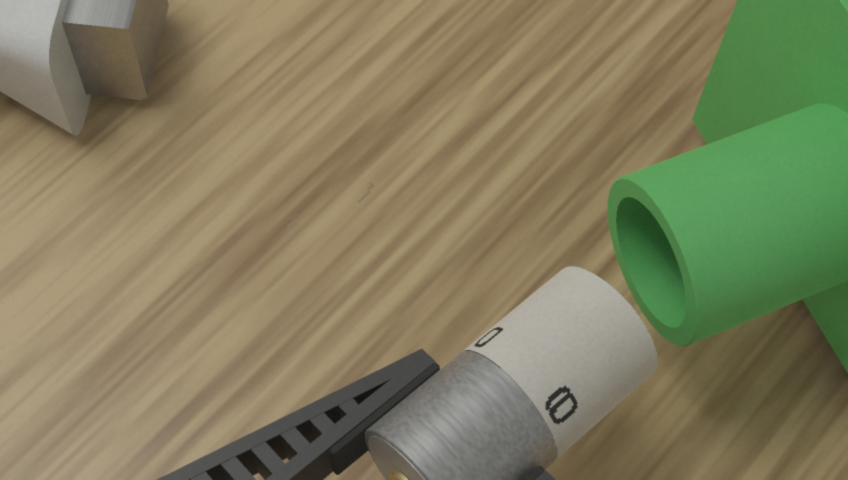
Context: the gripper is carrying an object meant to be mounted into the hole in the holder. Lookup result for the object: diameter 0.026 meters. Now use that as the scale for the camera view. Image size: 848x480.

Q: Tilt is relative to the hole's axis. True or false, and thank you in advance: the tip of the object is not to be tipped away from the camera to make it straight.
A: True

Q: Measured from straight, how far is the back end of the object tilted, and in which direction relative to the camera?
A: 7°, toward the camera

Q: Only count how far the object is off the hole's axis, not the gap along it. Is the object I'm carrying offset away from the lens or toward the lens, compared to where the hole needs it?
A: It's offset away from the lens.

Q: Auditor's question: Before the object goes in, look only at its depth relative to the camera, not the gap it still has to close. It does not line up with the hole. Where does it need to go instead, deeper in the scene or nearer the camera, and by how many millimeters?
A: Nearer the camera, 3.2 mm

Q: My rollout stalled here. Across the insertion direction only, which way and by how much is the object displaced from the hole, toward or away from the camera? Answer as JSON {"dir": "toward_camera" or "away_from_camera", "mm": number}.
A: {"dir": "away_from_camera", "mm": 3.2}

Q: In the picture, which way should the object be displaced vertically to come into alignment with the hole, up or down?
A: Up

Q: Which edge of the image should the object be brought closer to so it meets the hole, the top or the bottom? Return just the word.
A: top

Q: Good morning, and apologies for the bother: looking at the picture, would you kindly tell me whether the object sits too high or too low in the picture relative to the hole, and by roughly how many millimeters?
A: Too low, by 7.3 mm

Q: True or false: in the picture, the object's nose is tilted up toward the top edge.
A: True
